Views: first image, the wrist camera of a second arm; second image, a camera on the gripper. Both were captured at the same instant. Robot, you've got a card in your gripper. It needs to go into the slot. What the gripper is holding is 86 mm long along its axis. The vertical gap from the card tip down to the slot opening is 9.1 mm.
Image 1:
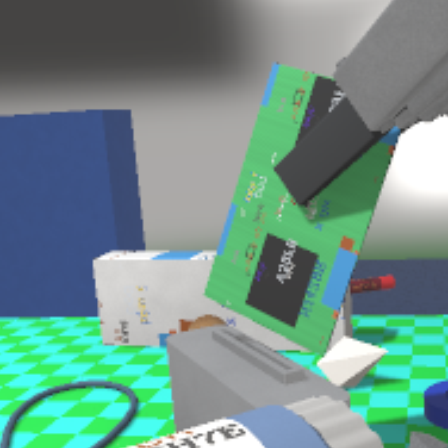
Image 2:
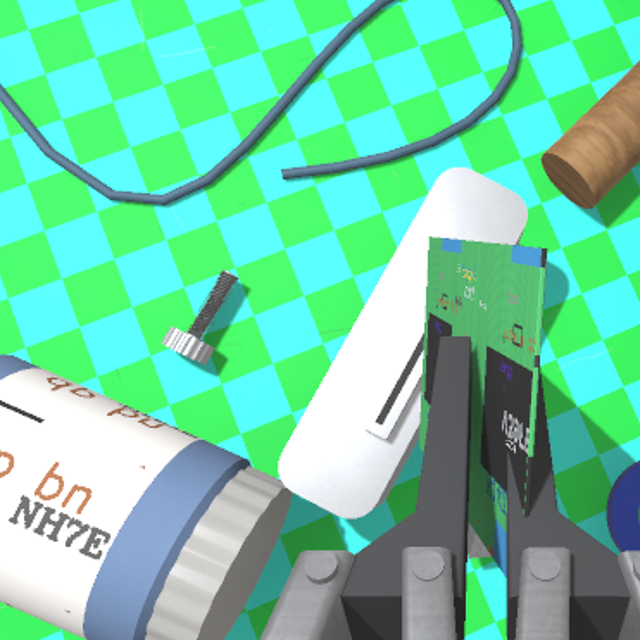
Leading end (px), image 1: [260, 324]
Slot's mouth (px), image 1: [253, 347]
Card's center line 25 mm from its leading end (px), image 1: [282, 256]
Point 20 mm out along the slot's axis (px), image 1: [249, 292]
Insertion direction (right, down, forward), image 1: [0.06, 0.98, 0.20]
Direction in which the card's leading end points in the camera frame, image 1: [-0.30, 0.94, 0.18]
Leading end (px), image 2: [425, 343]
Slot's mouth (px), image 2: [428, 331]
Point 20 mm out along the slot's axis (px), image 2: [427, 318]
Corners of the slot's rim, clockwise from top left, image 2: [472, 243], [479, 246], [382, 424], [375, 420]
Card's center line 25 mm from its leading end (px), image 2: [446, 359]
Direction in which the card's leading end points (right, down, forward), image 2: [-0.29, -0.14, 0.95]
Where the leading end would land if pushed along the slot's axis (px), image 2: [426, 348]
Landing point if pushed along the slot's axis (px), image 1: [262, 349]

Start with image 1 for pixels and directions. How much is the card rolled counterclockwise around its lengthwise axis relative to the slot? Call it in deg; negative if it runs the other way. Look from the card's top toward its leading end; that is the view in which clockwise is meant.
27

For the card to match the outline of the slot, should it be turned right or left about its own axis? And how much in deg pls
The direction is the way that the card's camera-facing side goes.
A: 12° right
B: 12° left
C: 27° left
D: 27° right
C

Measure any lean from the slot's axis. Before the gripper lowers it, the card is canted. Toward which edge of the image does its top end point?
Right

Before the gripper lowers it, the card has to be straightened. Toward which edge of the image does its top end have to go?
Left

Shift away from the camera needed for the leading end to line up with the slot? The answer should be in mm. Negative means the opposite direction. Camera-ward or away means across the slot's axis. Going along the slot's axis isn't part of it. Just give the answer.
3

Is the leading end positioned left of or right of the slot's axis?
Right

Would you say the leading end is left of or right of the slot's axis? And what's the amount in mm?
3 mm right

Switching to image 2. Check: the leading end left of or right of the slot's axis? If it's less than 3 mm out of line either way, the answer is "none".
none

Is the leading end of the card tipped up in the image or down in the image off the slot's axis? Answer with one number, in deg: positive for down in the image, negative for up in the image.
-17
